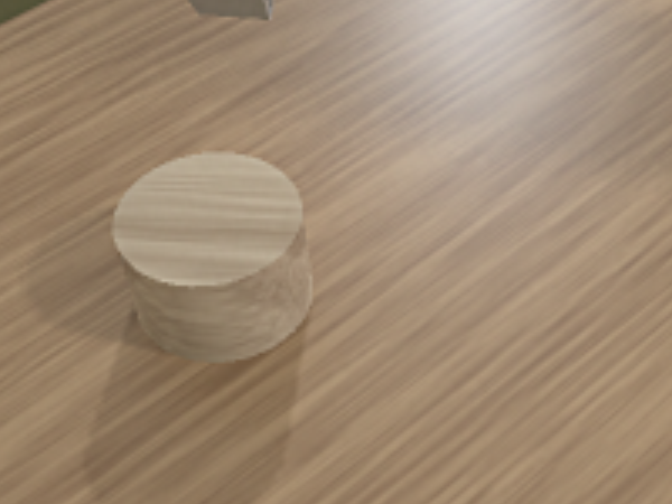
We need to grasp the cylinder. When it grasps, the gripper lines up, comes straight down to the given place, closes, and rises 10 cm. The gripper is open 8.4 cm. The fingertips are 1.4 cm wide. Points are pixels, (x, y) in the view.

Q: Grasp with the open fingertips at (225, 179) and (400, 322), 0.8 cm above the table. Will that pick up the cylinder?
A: No
